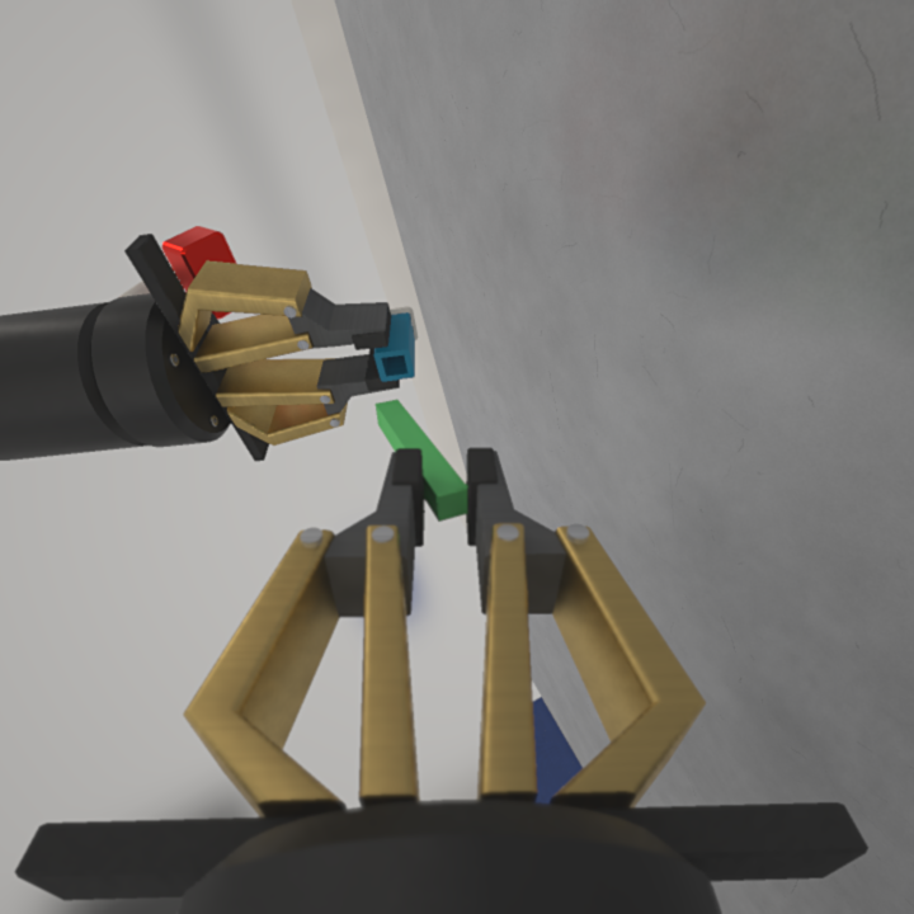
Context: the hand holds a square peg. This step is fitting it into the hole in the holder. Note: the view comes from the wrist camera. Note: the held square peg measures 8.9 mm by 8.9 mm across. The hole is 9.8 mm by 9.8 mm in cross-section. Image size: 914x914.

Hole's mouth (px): (394,365)
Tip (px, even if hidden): (387,411)
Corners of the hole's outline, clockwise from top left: (381,357), (404,354), (408,373), (386,376)
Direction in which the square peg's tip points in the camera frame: [-0.37, -0.44, 0.82]
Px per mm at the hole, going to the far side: 1.9
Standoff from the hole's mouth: 28.9 mm
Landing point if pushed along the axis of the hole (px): (390,366)
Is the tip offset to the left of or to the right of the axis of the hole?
Left
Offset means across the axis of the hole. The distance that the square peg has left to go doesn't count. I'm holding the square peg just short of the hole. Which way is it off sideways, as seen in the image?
Left.
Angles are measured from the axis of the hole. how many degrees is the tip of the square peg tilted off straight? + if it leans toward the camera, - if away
-20.9°
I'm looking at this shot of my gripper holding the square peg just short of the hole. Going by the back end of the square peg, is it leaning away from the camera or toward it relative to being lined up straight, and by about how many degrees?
Toward the camera, 20.9°
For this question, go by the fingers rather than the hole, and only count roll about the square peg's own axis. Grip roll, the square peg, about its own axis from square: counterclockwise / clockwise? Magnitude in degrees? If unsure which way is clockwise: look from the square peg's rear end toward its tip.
3.1° counterclockwise
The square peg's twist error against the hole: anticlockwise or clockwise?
The twist error is clockwise.
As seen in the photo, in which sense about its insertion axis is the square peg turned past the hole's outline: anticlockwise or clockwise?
clockwise
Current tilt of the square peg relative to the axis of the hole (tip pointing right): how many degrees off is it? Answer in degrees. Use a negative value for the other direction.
-15.9
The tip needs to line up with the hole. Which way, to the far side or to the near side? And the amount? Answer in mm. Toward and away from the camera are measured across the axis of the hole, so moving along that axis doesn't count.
0.4 mm to the near side
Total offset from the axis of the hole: 2.0 mm
